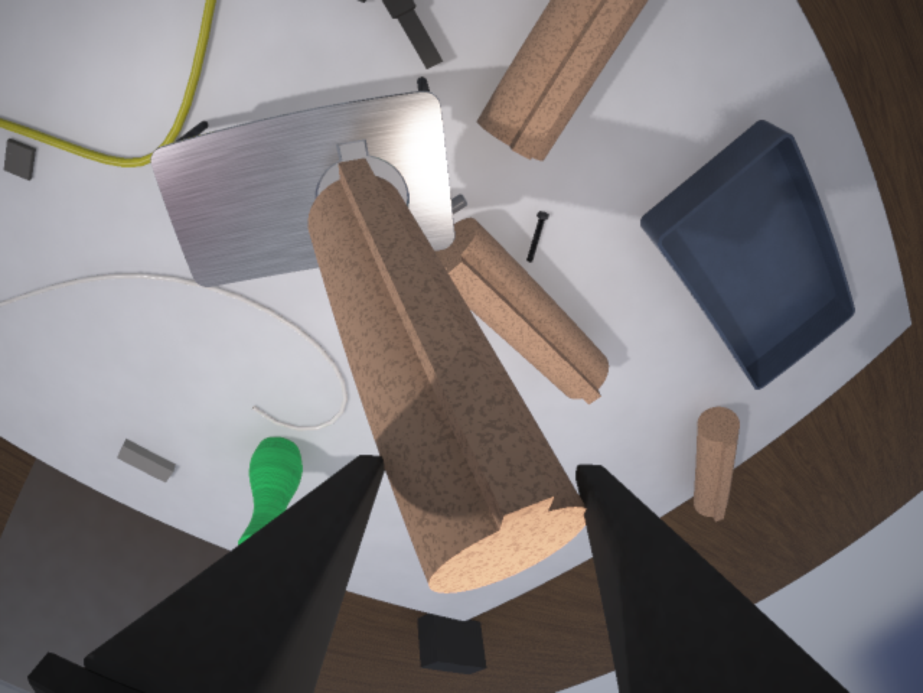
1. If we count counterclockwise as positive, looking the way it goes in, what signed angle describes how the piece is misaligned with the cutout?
-6°
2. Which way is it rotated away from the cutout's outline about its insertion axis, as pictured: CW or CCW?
CW
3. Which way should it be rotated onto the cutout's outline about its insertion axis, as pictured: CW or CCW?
CCW
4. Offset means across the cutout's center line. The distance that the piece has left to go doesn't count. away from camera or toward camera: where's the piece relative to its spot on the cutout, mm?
toward camera, 2 mm
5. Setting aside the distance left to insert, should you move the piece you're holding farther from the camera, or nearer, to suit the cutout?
Farther
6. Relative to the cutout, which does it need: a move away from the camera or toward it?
away
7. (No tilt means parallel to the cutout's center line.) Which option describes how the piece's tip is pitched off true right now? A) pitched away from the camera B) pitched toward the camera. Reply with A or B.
B
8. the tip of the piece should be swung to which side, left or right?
right
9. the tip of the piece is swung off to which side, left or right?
left
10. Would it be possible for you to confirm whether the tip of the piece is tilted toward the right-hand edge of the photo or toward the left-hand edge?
It is tilted toward the left-hand edge.
